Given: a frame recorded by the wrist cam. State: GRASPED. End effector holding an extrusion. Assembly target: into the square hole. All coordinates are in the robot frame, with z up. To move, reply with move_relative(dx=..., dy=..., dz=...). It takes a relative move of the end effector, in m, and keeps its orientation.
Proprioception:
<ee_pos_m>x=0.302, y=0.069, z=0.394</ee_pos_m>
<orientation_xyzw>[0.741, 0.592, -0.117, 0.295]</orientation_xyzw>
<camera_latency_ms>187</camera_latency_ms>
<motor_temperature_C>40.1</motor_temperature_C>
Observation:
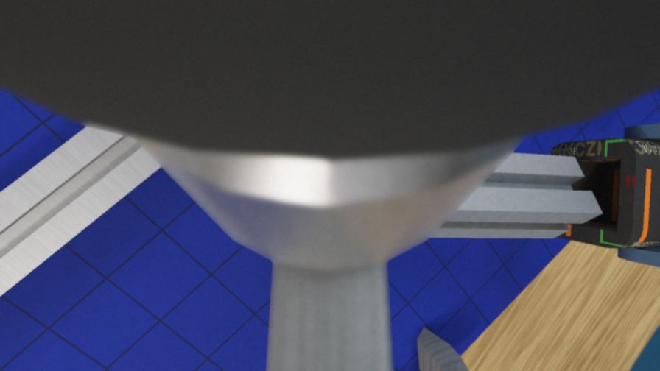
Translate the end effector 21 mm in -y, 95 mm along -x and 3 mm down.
move_relative(dx=-0.095, dy=-0.021, dz=-0.003)
